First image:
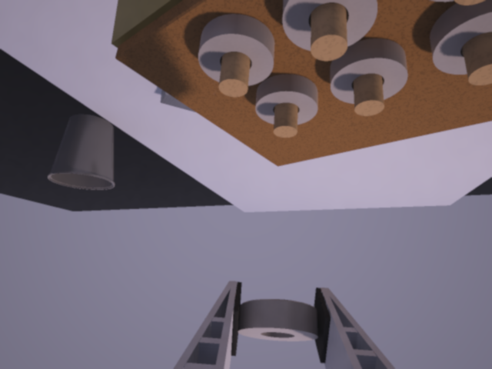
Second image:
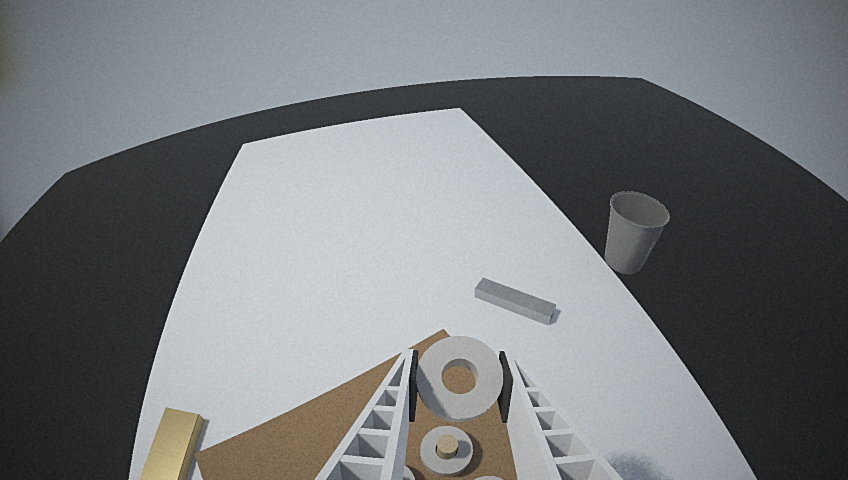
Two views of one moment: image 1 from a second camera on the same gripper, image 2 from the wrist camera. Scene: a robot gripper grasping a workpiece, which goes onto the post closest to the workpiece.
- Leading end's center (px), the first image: [278, 308]
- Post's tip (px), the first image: [285, 132]
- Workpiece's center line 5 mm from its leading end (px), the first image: [277, 325]
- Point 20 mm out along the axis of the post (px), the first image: [283, 182]
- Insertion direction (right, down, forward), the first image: [0.07, -0.94, 0.34]
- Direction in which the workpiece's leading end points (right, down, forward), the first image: [0.07, -0.84, 0.54]
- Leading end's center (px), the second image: [458, 382]
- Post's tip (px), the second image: [447, 443]
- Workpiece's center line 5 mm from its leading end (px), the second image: [459, 378]
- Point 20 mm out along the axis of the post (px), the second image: [450, 429]
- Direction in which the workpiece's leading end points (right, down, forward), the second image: [0.02, 0.58, 0.82]
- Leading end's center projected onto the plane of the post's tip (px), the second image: [448, 443]
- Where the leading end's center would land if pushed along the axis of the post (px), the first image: [284, 132]
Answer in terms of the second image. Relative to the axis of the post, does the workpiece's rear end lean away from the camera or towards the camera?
Towards
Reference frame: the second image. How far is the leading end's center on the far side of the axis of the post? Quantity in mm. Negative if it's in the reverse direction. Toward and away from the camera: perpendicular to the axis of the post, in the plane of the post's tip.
0.2
